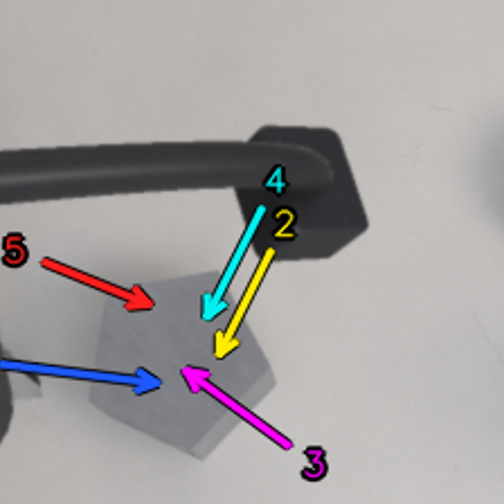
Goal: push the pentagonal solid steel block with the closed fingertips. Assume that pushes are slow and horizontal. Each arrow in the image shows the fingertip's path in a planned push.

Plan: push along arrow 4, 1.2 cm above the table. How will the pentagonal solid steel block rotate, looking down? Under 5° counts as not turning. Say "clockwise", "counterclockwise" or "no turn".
no turn
